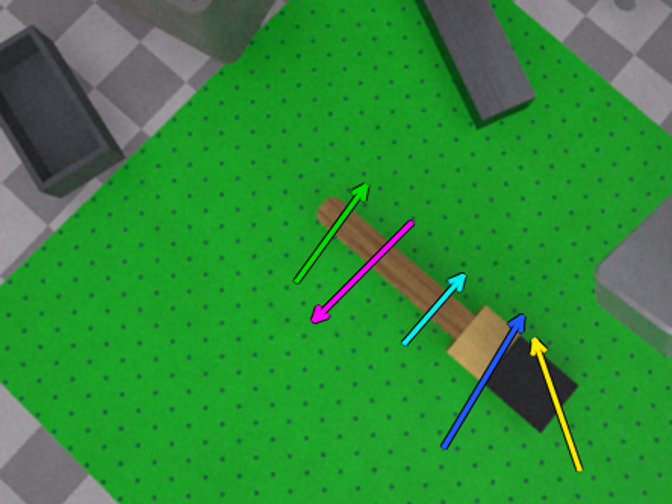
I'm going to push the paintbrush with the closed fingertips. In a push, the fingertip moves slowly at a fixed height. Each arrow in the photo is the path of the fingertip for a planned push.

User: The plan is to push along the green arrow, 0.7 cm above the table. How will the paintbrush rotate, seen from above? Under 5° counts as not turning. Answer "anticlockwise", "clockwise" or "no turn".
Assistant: clockwise
